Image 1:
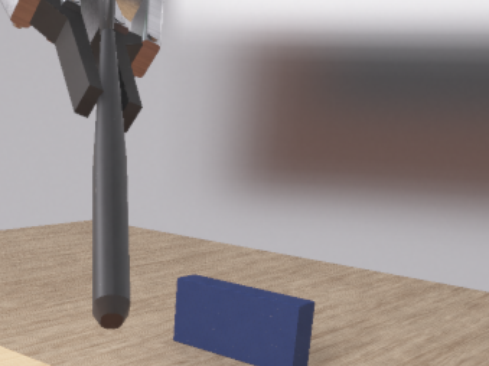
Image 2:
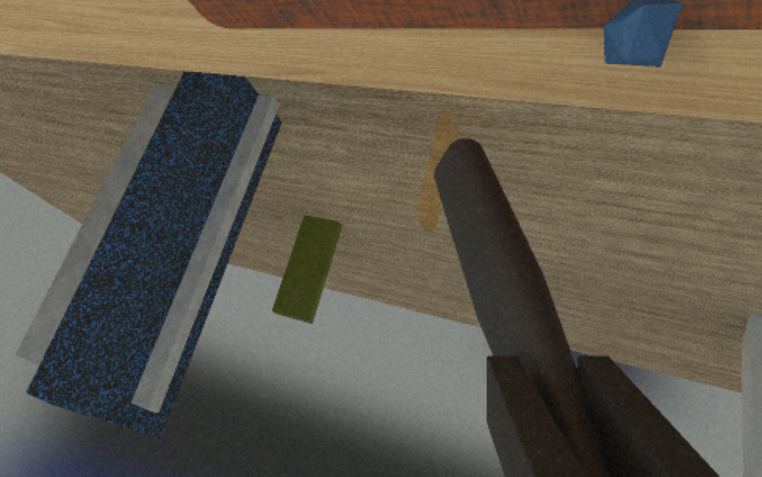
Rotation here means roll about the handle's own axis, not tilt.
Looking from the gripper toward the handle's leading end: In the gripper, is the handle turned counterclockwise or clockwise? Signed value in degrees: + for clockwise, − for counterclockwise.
26.7
